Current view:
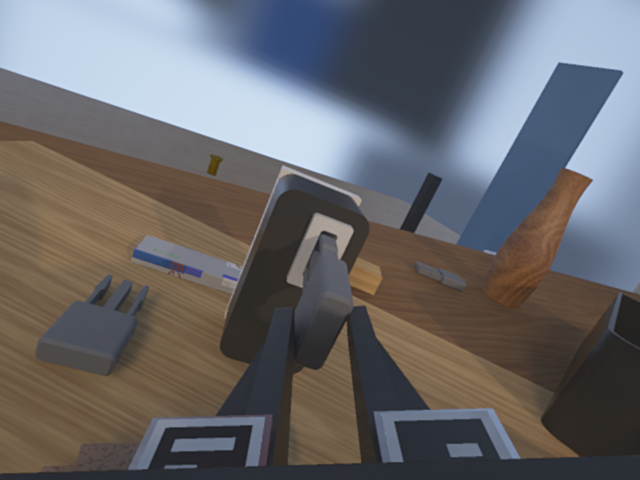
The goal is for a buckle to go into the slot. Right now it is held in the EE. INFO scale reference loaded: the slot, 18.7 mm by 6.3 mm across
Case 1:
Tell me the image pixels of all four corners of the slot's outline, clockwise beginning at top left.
(321, 229), (338, 235), (317, 281), (301, 275)

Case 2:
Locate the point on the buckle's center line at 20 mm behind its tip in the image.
(320, 283)

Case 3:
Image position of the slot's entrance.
(319, 256)

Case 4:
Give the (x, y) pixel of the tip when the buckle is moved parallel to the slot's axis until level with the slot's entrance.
(319, 256)

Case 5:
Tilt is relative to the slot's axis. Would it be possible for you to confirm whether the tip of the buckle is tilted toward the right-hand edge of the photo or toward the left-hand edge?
It is tilted toward the right-hand edge.

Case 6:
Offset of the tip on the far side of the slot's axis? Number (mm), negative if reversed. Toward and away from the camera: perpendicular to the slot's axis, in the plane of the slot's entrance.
0

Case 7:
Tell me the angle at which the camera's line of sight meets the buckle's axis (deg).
23

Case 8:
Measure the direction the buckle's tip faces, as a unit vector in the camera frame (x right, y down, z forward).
[-0.01, -0.36, 0.93]

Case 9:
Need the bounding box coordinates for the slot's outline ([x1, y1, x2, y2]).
[301, 229, 338, 281]

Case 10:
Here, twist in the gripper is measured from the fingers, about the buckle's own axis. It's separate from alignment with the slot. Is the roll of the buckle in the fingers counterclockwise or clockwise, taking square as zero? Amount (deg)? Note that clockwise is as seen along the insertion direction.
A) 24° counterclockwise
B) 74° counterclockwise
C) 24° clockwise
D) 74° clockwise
C

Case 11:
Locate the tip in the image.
(319, 256)
